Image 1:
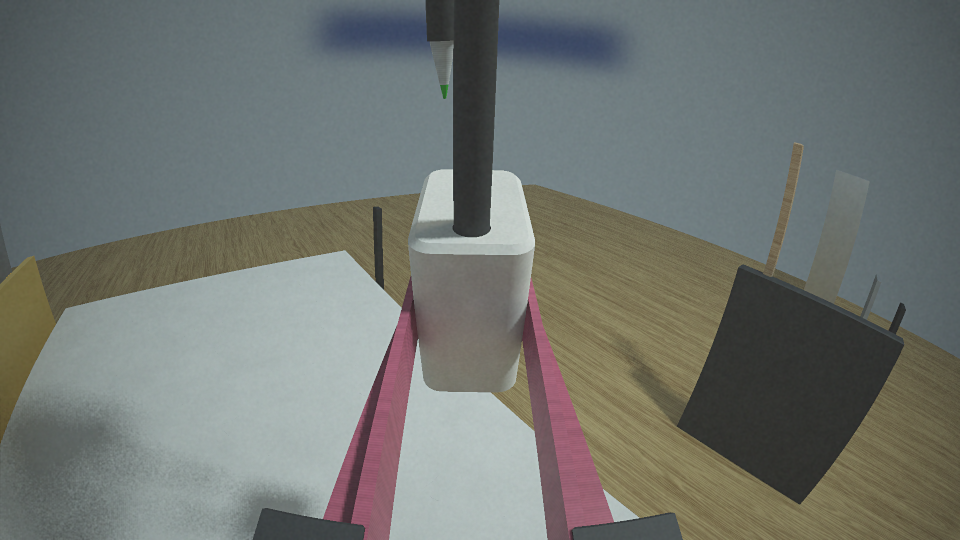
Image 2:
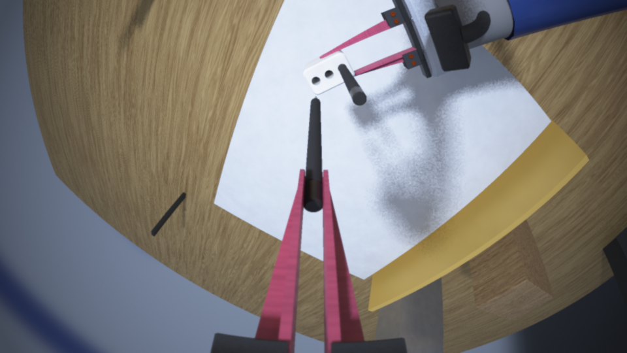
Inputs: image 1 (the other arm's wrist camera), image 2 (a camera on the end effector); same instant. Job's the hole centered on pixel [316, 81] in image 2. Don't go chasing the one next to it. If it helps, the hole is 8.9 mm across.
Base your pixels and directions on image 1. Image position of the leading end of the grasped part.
(444, 98)
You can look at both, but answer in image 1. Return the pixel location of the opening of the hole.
(472, 178)
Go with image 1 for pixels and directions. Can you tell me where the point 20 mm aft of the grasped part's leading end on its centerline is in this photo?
(442, 29)
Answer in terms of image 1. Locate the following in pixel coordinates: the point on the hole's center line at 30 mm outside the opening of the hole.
(474, 77)
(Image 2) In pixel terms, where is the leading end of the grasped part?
(315, 96)
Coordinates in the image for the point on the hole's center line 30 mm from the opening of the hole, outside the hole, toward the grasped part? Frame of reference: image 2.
(315, 88)
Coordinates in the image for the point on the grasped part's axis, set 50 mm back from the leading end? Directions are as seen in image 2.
(315, 118)
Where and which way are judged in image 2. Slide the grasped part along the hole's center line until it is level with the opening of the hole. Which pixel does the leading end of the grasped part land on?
(315, 90)
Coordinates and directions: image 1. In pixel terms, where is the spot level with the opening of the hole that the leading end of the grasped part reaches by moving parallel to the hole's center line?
(445, 172)
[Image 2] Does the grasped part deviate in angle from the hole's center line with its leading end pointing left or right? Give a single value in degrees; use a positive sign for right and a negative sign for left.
0.0
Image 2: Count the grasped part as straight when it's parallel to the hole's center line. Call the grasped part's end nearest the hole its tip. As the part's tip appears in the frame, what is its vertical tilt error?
Tip tilted up
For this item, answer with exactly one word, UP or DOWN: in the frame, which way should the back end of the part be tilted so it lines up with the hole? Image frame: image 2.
UP
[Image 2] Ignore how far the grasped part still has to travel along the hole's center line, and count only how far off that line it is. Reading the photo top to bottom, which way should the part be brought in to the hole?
Toward the top
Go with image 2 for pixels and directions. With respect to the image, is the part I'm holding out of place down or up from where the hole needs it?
down
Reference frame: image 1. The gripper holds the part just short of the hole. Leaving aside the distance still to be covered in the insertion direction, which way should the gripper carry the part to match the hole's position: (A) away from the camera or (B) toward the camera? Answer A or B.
B
